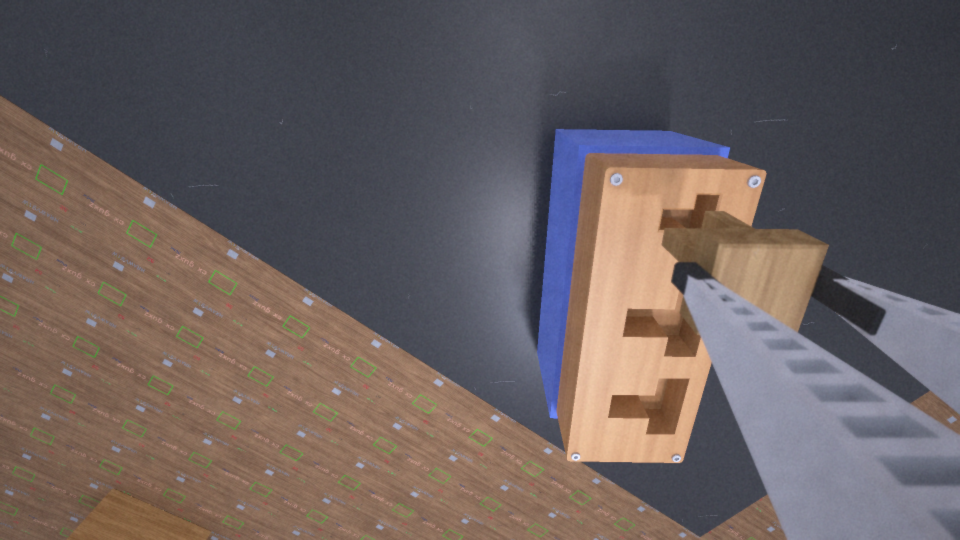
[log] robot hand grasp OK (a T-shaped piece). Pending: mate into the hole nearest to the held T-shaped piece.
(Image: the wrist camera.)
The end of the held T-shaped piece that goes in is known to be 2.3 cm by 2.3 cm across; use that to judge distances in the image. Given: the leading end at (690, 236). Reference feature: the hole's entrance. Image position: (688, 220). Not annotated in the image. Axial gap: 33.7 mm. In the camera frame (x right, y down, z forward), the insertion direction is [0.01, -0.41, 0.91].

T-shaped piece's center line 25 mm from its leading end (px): (718, 259)
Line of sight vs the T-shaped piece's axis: 31 degrees
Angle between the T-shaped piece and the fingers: 2 degrees
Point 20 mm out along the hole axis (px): (707, 233)
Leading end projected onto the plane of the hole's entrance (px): (660, 213)

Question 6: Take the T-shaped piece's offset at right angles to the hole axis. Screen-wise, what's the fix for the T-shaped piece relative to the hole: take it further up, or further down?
Take it further down on the screen.

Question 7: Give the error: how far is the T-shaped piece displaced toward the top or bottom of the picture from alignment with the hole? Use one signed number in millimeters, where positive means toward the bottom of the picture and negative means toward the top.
-3.5 mm

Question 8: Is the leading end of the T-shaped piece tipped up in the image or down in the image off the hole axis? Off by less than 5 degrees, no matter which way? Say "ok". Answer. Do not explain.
ok
